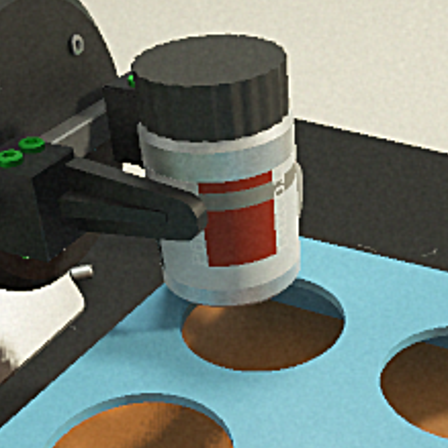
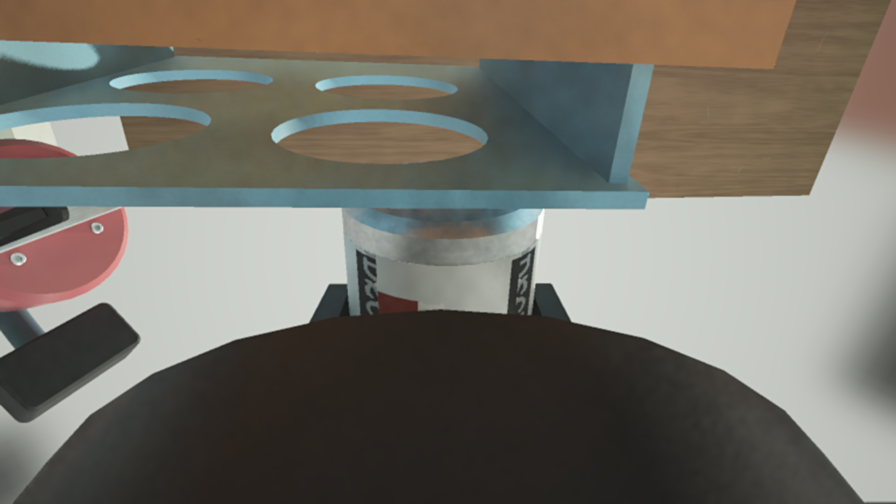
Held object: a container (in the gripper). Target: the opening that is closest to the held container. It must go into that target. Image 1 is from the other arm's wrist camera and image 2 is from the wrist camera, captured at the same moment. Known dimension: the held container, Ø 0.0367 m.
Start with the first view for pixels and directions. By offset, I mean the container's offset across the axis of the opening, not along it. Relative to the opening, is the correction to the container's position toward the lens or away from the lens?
Toward the lens
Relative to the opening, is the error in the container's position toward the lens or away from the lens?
Away from the lens
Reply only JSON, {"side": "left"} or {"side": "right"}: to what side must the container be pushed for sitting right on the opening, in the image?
{"side": "right"}
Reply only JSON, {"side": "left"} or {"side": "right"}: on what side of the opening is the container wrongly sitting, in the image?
{"side": "left"}
